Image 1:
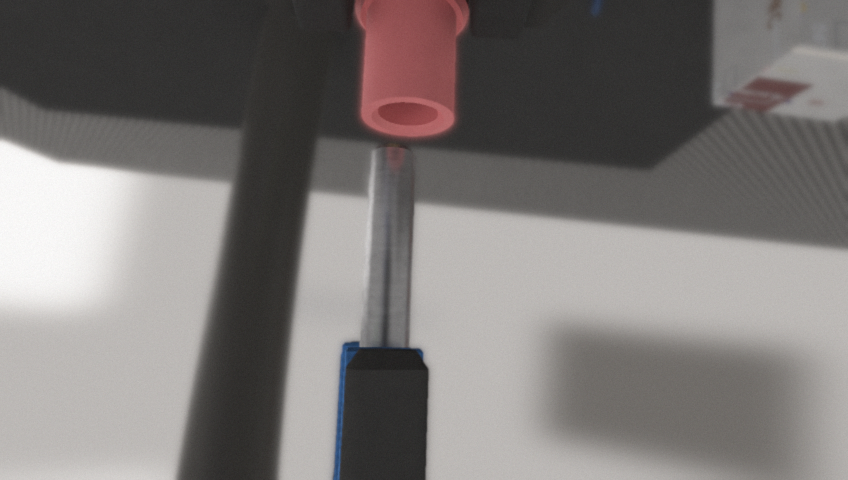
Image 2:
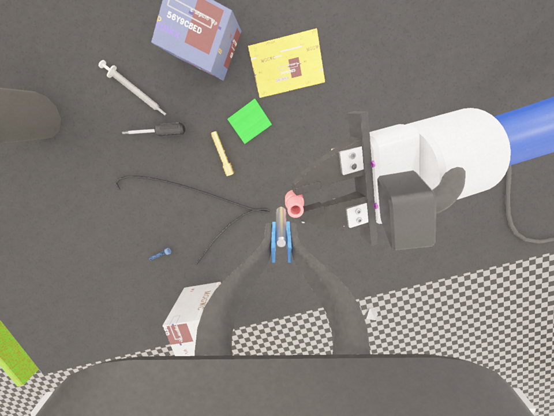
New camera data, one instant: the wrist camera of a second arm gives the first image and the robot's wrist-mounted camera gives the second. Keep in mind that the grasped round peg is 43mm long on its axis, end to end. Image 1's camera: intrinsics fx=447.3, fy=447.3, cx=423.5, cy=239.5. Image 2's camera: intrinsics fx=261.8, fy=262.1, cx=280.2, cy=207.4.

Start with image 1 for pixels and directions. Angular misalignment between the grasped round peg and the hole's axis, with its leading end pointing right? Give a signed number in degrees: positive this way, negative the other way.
0
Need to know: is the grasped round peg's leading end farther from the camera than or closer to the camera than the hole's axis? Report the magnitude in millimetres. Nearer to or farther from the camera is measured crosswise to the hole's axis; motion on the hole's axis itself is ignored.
10.3 mm farther
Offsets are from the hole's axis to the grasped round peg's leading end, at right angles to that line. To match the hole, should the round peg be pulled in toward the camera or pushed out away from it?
Pulled in
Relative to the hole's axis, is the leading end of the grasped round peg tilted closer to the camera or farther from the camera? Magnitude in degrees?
0 degrees
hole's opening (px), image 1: [407, 118]
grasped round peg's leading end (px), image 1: [393, 149]
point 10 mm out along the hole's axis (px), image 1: [404, 199]
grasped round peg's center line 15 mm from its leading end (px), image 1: [389, 252]
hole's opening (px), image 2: [295, 210]
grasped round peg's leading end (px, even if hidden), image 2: [281, 210]
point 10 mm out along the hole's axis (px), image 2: [296, 216]
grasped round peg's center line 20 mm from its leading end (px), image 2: [281, 223]
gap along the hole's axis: 0.2 mm
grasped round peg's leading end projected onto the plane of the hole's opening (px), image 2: [281, 210]
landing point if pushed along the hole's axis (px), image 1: [393, 148]
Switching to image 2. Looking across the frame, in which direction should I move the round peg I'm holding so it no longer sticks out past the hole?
To the right.
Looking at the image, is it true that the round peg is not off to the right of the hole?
Yes
